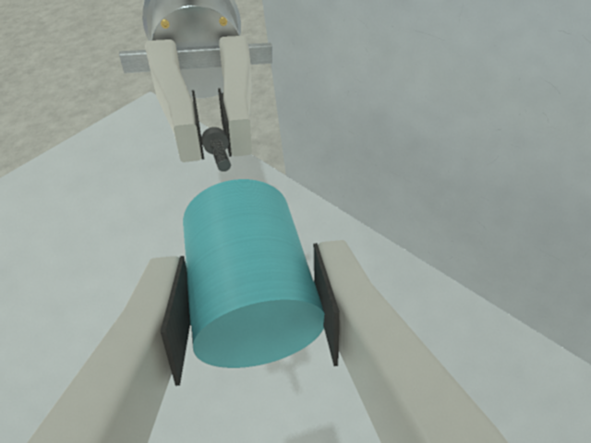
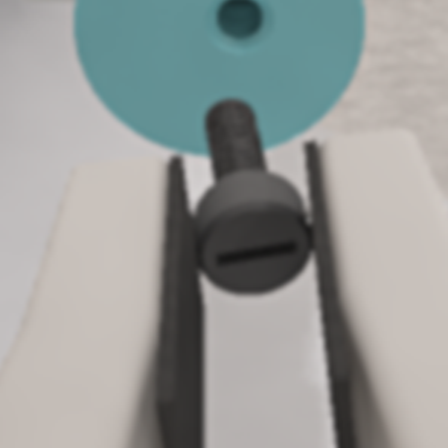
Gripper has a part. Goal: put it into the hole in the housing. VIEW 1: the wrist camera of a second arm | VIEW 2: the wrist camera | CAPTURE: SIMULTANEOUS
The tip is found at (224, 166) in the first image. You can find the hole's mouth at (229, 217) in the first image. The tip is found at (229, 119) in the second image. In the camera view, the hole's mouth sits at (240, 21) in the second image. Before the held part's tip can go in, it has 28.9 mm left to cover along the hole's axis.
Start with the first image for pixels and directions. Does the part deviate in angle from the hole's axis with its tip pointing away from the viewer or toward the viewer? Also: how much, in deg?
Toward, 5 deg
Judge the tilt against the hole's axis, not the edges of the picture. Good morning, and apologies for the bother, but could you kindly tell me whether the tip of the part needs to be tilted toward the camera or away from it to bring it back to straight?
Away
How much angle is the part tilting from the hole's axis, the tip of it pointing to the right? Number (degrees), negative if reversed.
5
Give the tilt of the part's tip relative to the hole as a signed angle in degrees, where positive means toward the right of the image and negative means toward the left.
+5°
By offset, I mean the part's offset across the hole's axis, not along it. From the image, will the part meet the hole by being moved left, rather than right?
Yes
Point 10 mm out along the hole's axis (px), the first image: (226, 198)
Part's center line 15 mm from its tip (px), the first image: (217, 147)
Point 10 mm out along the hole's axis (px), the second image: (241, 52)
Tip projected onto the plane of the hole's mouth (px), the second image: (227, 18)
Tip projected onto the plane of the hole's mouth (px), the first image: (234, 215)
